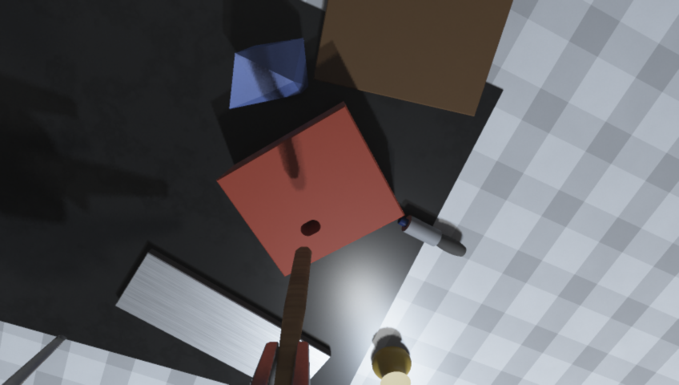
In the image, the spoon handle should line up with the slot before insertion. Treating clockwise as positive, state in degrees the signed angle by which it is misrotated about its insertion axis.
+29°

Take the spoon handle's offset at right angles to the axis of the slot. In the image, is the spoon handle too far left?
Yes

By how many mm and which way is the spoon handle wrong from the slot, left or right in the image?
1.6 mm left
